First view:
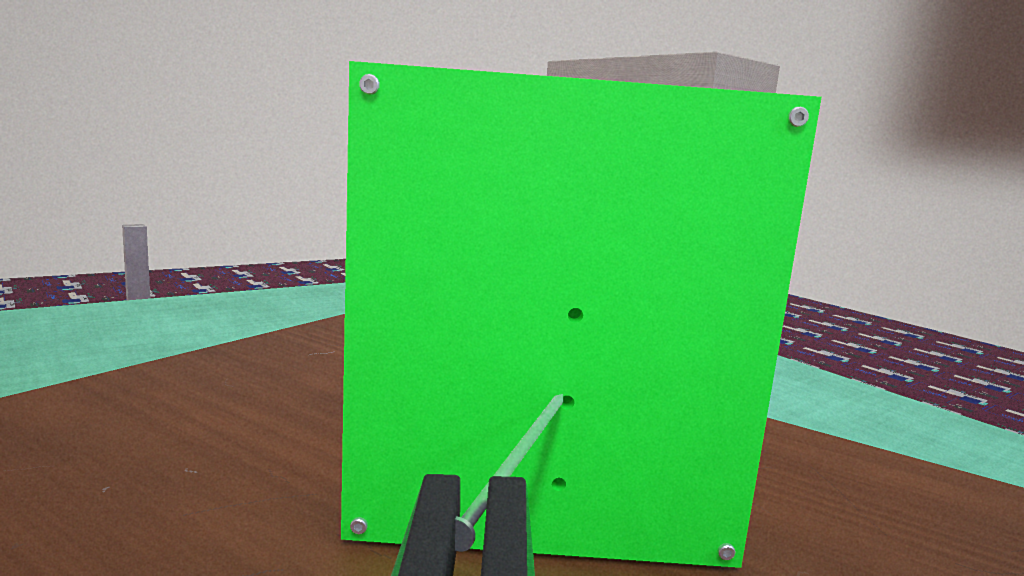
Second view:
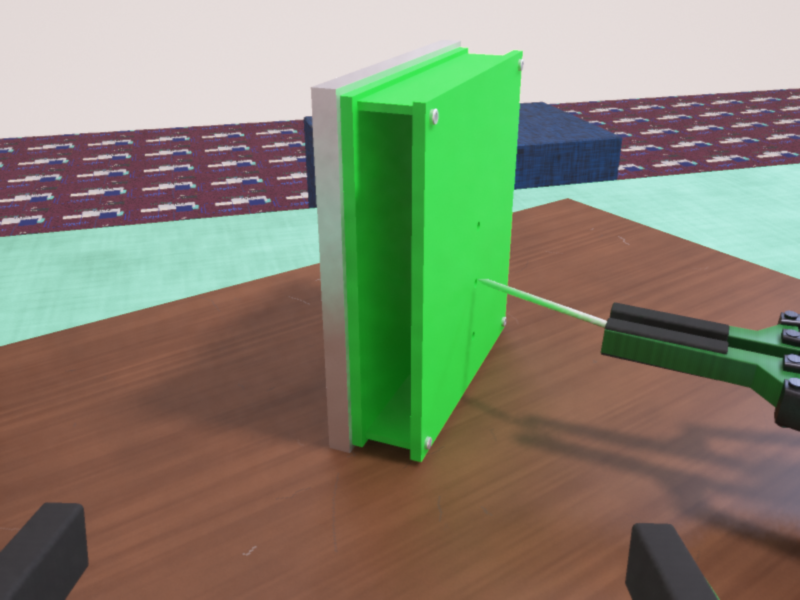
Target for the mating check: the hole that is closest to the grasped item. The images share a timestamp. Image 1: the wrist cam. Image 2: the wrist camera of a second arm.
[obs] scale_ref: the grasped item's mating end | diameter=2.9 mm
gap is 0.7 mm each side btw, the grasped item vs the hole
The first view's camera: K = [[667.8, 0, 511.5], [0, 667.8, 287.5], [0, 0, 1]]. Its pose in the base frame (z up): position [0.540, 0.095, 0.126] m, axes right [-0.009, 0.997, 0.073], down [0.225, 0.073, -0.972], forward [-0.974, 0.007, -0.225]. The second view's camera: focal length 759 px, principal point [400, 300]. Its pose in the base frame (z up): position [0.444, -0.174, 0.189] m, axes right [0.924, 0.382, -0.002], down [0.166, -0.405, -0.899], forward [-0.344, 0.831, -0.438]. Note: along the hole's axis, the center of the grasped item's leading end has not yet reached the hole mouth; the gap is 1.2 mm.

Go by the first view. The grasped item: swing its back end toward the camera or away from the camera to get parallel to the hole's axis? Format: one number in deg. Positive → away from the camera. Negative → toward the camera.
4
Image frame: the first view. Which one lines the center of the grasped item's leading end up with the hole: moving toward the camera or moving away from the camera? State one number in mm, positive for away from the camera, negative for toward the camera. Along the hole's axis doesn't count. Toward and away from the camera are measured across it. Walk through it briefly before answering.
The first view: tip at [562, 394], hole at [567, 402]
The second view: tip at [477, 279], hole at [475, 283]
Let g be the gap along the axis, d the offset away from the first view's camera, and s the offset to the right in the first view
s ≈ -1.0 mm
In the first view it looks -2.4 mm out along the axis: 0.39 g + 0.92 d + 0.01 s = -2.4
In the second view it looks 0.5 mm out along the axis: 0.97 g + 0.16 d + 0.19 s = 0.5
Solving: g = 1.2 mm, d = -3.1 mm
=> 3.1
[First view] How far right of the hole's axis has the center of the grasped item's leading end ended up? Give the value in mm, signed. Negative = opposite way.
-1.0
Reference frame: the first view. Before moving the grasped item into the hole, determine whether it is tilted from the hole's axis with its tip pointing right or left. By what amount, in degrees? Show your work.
Tip at [562, 394]
50 mm back along its center line: [501, 476]
If it were straight, that would be at [577, 484]
The difference has a component of 73.8 px left
At about 4.66 px/mm, that's 73.8 / 4.66 = 15.8 mm
Its back end leans asin(15.8 / 50) = 18° that way, so its tip points right
=> 18 degrees right
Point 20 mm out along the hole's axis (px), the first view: [572, 432]
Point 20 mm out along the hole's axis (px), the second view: [521, 290]
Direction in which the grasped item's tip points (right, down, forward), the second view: [-0.75, -0.30, 0.59]
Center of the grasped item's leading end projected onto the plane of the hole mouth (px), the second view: [474, 278]
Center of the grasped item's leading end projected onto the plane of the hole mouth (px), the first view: [561, 393]
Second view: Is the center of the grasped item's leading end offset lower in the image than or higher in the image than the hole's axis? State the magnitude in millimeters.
1.7 mm higher
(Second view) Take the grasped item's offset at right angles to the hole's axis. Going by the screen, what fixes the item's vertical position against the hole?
Bring it lower
